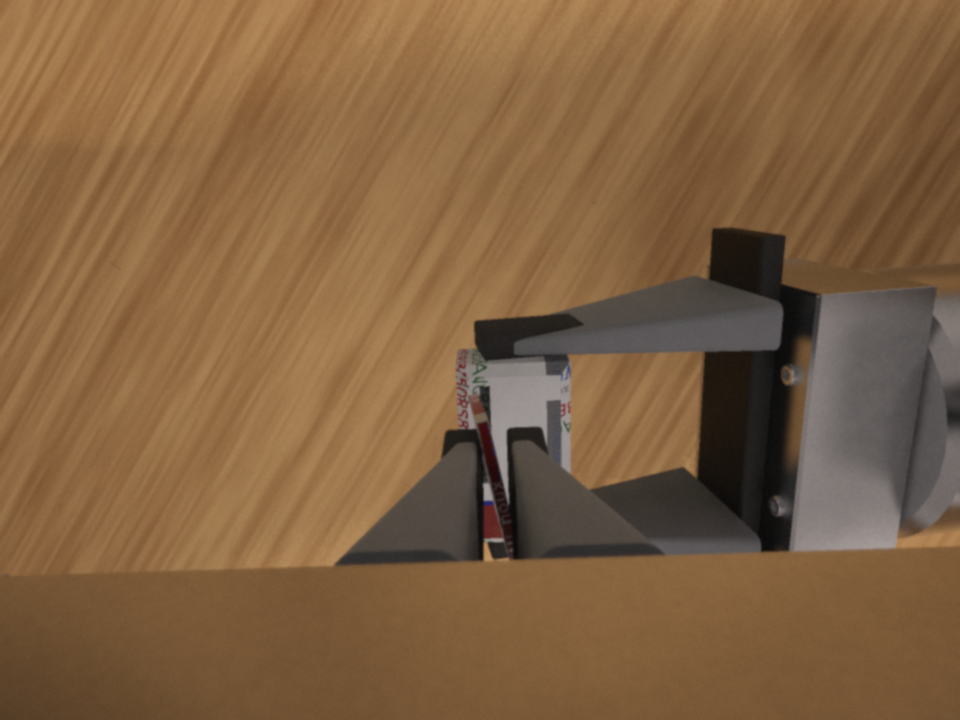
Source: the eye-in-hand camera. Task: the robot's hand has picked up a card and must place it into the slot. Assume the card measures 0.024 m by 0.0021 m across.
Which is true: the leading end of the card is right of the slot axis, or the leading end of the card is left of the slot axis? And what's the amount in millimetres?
left, 0.2 mm
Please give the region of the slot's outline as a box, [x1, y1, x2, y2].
[479, 386, 493, 483]
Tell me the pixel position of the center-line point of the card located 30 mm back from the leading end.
[497, 487]
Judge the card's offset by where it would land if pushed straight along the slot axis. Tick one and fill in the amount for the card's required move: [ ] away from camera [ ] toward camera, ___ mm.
Away from camera, 2.3 mm
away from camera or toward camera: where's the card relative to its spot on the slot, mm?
toward camera, 2.3 mm
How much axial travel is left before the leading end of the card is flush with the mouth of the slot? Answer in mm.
12.1 mm
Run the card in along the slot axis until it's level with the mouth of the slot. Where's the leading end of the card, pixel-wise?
[485, 426]
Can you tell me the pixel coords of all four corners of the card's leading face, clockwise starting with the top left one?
[467, 395], [477, 393], [502, 500], [493, 502]
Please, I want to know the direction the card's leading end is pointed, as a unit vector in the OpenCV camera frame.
[-0.06, -0.09, 0.99]
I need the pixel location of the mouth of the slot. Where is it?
[486, 435]
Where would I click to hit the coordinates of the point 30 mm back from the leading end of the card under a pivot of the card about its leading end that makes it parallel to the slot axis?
[485, 521]
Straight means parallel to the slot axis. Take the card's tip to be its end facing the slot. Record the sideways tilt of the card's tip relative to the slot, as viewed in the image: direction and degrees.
Left, 4°
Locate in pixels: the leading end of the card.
[485, 448]
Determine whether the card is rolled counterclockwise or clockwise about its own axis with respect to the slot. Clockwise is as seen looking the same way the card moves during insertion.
counterclockwise
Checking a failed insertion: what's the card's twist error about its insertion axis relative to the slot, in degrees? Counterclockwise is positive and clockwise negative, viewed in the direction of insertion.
11°
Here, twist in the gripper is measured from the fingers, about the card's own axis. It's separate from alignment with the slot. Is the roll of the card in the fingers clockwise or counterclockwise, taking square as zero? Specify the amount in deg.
counterclockwise, 11°
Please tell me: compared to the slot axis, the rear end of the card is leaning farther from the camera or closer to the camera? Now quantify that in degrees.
closer, 11°
